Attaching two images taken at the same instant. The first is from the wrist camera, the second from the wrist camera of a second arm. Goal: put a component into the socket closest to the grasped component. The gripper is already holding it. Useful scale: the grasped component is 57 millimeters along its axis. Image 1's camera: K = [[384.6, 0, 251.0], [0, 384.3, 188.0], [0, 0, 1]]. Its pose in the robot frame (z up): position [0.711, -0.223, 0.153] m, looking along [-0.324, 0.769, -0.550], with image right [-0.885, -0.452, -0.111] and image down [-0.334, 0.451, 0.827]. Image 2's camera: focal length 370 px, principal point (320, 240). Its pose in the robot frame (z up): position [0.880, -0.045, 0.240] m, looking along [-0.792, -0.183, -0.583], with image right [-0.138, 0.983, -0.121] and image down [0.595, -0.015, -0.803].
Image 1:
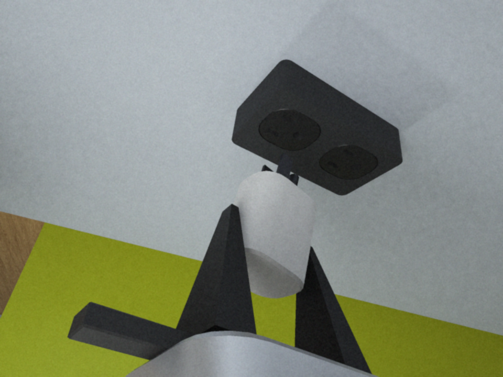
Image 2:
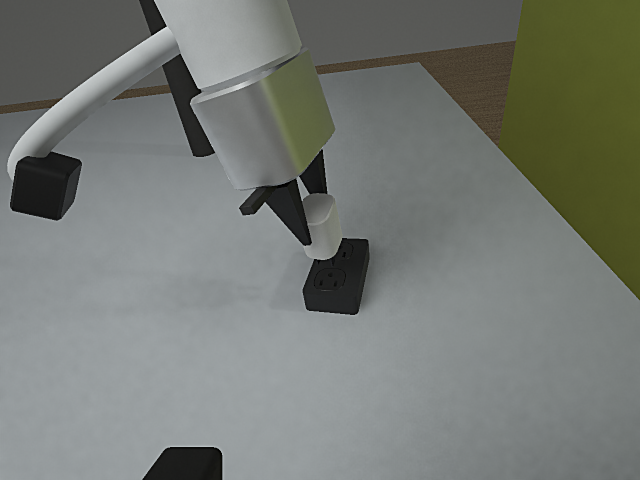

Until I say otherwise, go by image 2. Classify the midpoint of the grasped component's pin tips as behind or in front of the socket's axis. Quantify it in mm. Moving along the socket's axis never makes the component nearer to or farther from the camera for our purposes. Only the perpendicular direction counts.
0 mm
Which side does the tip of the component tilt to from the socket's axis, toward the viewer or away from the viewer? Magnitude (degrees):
9° away
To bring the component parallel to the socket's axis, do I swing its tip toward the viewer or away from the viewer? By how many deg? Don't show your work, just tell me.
9° toward
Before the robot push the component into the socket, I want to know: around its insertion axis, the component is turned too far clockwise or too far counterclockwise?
Too far clockwise
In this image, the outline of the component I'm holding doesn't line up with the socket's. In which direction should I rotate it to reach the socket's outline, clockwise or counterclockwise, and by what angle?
Counterclockwise, 7°.
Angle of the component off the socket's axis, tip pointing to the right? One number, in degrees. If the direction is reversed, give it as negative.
5
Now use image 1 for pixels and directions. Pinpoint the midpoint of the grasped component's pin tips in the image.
(285, 169)
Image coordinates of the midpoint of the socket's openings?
(289, 131)
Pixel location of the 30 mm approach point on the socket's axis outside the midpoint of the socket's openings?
(285, 179)
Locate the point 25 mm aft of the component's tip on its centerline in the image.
(274, 210)
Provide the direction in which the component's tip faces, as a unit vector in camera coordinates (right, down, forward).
[0.24, -0.74, 0.63]
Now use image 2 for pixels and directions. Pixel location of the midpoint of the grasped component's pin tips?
(327, 258)
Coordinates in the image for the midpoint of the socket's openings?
(329, 279)
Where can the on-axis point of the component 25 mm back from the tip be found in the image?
(322, 238)
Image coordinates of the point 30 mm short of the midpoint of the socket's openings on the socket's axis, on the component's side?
(326, 252)
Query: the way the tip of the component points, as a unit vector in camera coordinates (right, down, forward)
[0.19, 0.69, 0.70]
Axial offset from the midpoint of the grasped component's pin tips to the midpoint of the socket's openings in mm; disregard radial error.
23 mm
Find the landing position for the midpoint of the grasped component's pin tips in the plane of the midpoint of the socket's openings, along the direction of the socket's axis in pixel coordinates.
(330, 279)
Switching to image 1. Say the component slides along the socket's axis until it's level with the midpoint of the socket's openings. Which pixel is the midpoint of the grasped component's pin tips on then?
(288, 132)
